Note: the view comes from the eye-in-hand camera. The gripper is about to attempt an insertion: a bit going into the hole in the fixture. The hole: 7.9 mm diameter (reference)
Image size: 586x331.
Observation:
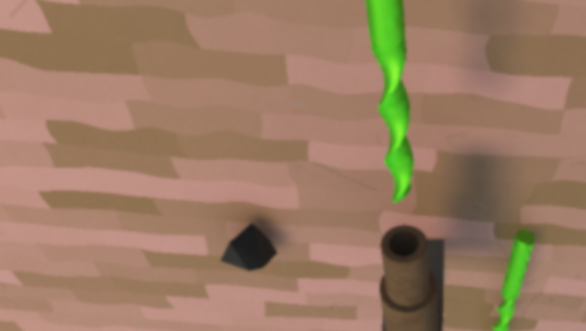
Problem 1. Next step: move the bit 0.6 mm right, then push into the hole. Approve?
Not yet. That move goes the wrong way. Shift the bit 0.6 mm left. Then push it straight in.
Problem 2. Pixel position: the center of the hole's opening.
(403, 243)
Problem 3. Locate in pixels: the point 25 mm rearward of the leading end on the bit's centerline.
(395, 120)
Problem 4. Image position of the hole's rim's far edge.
(402, 231)
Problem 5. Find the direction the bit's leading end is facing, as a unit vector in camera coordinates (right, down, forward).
[0.03, 0.61, 0.79]
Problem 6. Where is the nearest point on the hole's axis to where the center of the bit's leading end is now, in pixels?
(399, 192)
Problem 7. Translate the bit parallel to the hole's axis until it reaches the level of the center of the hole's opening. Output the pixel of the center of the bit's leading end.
(406, 243)
